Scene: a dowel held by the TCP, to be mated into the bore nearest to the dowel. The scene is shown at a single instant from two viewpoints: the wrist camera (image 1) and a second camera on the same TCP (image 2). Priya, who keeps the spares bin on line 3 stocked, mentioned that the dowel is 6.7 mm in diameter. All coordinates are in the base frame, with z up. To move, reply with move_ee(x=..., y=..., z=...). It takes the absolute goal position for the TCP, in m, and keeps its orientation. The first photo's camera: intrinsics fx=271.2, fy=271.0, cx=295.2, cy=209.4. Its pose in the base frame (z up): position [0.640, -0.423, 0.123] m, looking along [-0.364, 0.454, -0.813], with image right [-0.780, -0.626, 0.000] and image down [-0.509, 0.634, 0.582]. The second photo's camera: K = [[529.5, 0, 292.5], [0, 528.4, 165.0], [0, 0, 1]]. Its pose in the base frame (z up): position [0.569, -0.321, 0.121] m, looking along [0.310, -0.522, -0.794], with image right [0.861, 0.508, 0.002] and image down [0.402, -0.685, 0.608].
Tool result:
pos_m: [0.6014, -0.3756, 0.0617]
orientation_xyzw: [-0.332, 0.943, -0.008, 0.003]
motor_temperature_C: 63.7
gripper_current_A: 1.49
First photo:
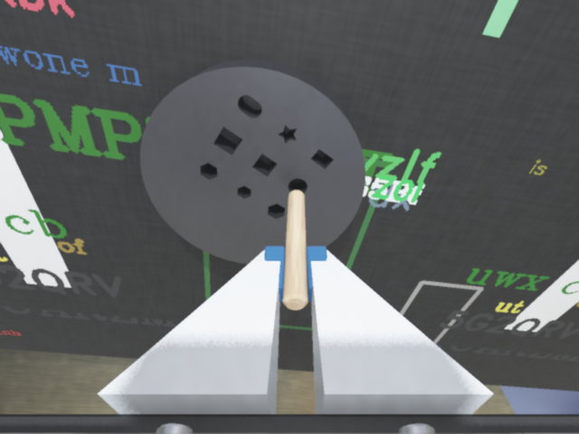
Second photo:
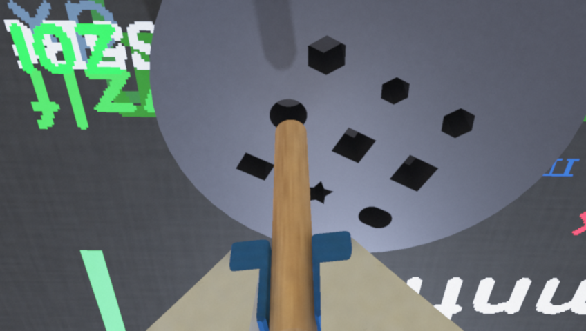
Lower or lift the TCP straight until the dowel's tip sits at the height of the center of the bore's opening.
move_ee(x=0.6014, y=-0.3756, z=0.0549)
